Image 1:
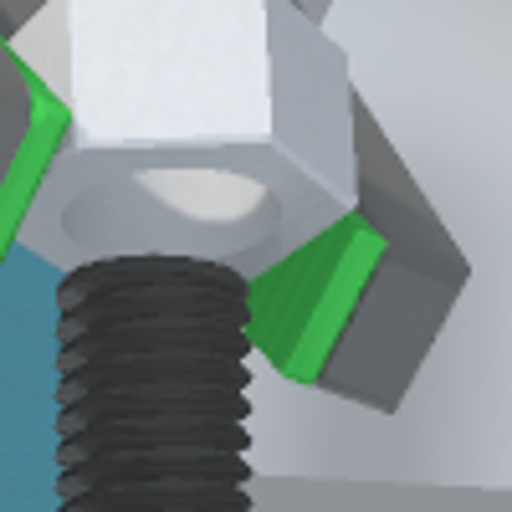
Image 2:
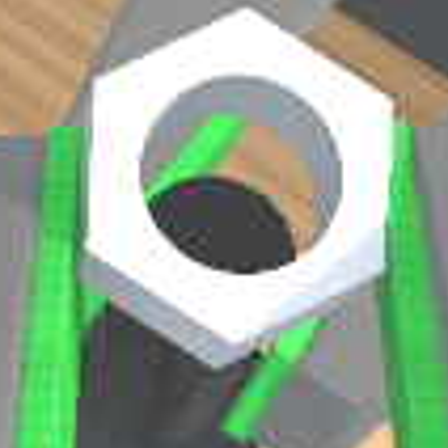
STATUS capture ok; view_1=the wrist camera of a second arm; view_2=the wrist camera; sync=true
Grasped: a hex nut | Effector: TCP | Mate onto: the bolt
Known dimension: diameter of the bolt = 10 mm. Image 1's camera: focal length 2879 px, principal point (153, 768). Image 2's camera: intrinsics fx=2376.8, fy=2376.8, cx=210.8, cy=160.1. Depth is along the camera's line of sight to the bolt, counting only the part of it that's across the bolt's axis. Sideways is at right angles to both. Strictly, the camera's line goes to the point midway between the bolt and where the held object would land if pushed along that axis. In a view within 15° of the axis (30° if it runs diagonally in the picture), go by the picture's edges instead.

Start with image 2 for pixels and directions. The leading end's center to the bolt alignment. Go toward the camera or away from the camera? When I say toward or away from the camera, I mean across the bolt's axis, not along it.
Toward
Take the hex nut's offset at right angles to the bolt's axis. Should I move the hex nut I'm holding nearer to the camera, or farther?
I should move it nearer.
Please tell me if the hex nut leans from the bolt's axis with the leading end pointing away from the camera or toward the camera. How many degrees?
Away, 6 deg
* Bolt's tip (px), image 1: (153, 283)
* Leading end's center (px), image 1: (171, 217)
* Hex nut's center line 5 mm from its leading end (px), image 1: (167, 125)
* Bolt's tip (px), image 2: (213, 252)
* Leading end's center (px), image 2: (220, 208)
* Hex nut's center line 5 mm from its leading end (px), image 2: (232, 188)
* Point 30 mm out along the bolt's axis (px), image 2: (309, 51)
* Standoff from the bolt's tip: 0.3 cm
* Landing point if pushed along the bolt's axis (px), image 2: (213, 224)
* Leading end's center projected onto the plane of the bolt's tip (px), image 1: (171, 274)
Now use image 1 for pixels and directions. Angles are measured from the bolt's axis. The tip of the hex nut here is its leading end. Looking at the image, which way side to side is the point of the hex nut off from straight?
Right
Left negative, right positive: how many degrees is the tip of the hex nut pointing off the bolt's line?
2°
